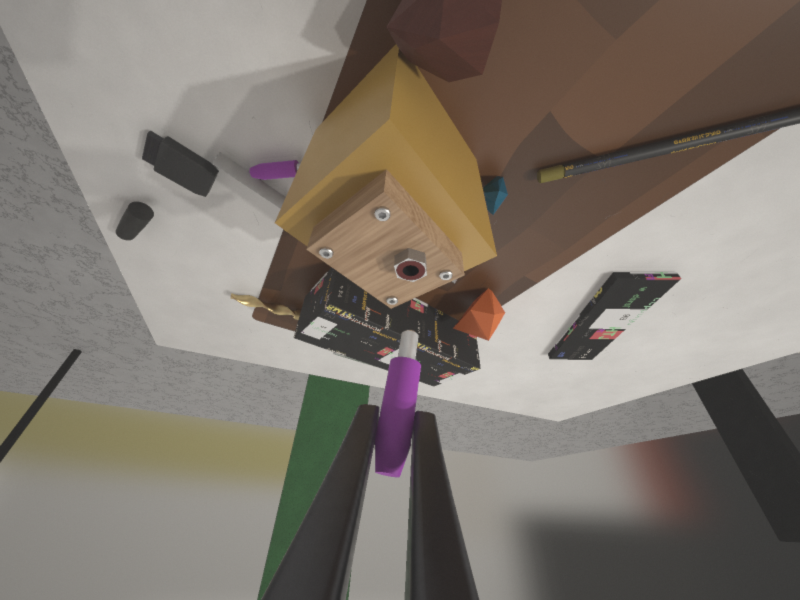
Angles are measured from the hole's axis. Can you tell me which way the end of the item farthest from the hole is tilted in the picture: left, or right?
Left
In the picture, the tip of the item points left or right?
right
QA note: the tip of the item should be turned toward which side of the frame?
Left
